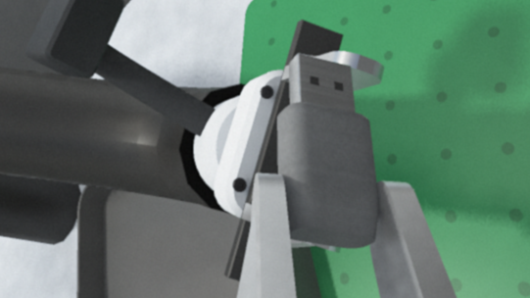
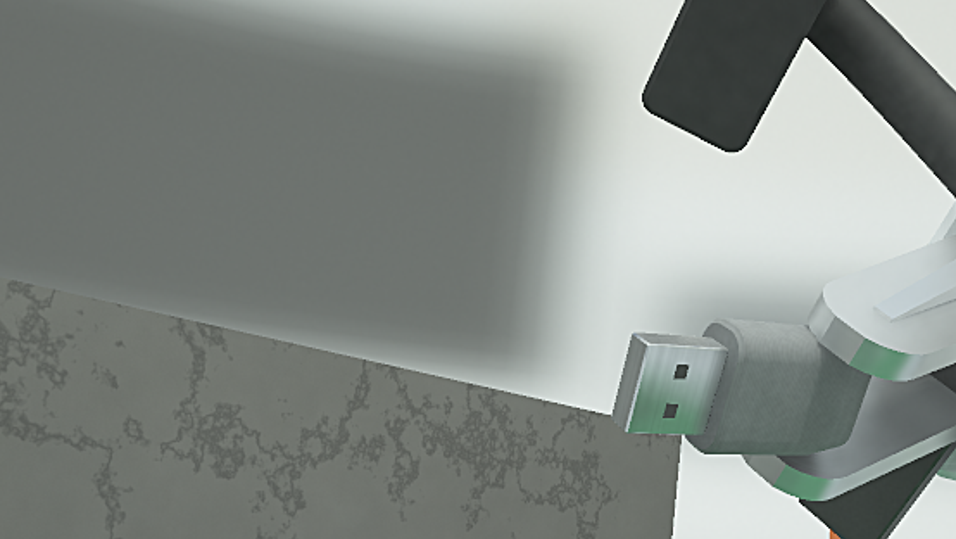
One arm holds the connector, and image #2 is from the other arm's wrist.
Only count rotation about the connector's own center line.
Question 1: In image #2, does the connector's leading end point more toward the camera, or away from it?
Toward
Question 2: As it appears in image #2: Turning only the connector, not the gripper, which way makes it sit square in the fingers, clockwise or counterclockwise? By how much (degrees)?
Clockwise, 17.1°
